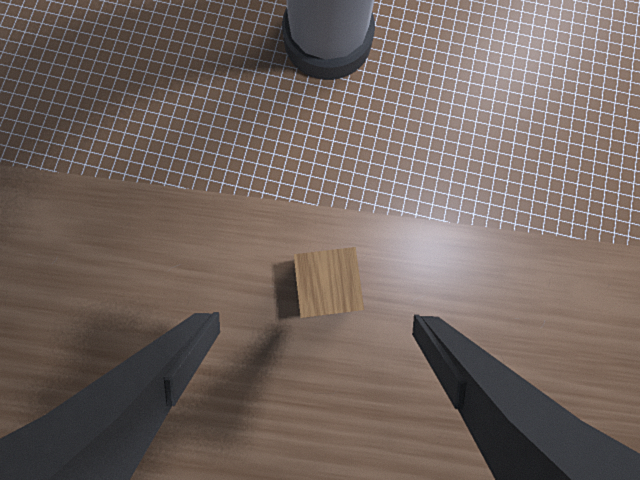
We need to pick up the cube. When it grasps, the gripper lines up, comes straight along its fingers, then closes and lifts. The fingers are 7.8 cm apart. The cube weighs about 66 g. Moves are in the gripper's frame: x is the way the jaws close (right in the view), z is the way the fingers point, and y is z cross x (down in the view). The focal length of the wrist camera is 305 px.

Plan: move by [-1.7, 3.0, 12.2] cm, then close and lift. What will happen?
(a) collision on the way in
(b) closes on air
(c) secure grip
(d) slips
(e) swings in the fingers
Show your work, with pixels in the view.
Open fingertips: [248, 284] and [343, 285]
Their height above the table: 2.9 cm
Way in: a finger hits the cube at [348, 300].
Answer: a

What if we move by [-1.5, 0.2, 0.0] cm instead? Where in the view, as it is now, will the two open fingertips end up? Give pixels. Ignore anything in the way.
[184, 325] and [376, 327]

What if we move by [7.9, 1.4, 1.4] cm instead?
[402, 337] and [570, 339]
